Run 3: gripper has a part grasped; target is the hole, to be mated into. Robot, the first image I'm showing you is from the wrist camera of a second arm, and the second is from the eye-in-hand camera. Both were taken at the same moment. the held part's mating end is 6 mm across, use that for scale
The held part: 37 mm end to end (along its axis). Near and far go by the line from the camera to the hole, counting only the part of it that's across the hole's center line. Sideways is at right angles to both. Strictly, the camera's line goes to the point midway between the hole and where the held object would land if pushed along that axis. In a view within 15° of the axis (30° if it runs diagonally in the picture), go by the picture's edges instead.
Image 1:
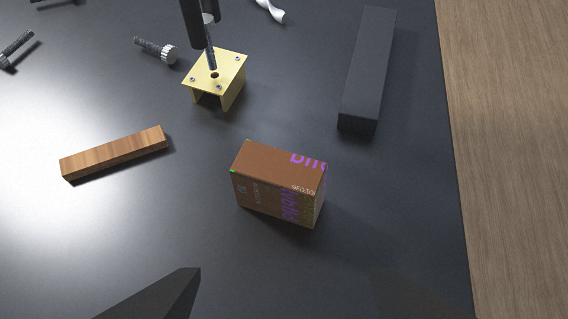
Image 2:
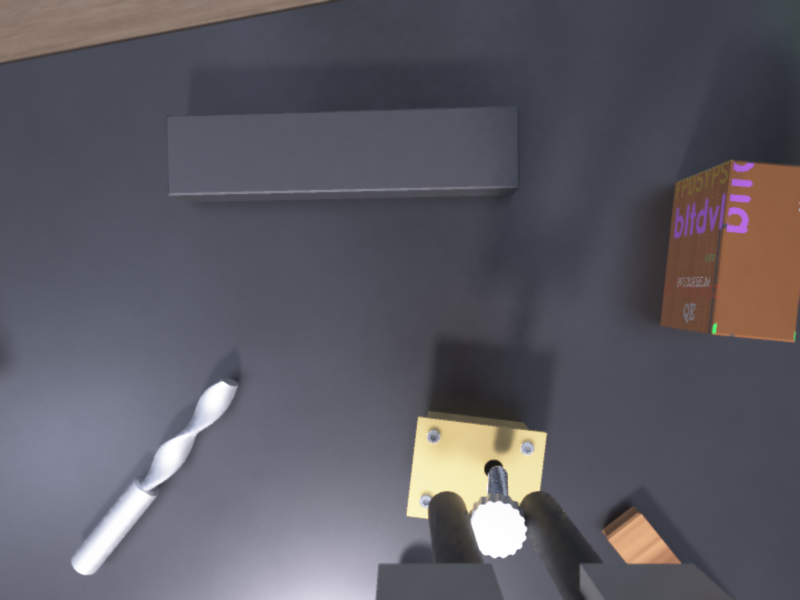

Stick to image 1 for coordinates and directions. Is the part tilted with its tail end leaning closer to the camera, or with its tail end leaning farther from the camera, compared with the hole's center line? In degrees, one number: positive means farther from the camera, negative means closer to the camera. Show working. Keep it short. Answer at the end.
Leading end at [213, 68]
10 mm back along its center line: [210, 55]
If it were straight, that would be at [210, 57]
The difference has a component of 1.5 px farther from the camera
At about 1.05 px/mm, that's 1.5 / 1.05 = 1.4 mm
Its tail end leans asin(1.4 / 10) = 8° that way, so its leading end points closer to the camera
So: 8
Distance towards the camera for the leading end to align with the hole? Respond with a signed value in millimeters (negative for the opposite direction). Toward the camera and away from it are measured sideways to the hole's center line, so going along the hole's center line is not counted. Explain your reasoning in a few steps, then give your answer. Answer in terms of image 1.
Image 1: leading end at [213, 68], hole at [214, 75]
Image 2: leading end at [498, 475], hole at [493, 469]
Let g be the gap along the axis, d the offset away from image 1's camera, and s the offset to the right in image 1
s ≈ 0.0 mm
In image 1 it looks 4.6 mm out along the axis: 0.72 g + 0.7 d = 4.6
In image 2 it looks 0.6 mm across the axis (right is positive): -0.99 d - 0.16 s = 0.6
Solving: g = 7.0 mm, d = -0.6 mm
So: -0.6
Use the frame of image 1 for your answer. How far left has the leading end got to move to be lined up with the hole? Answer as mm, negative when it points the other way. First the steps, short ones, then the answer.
Leading end at [213, 68], hole at [214, 75]
Gap along the axis ≈ 7.1 mm
Pushed straight in, it lands at [214, 75]
Its miss has a component of 0.0 px right
Scale that way ≈ 1.46 px/mm
Offset = 0.0 / 1.46 = 0.0 mm
So: 0.0
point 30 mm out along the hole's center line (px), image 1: [207, 41]
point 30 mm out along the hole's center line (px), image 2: [505, 501]
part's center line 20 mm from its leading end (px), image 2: [497, 501]
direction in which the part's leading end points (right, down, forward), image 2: [0.16, -0.09, 0.98]
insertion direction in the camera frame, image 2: [0.04, -0.02, 1.00]
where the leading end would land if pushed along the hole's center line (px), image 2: [495, 468]
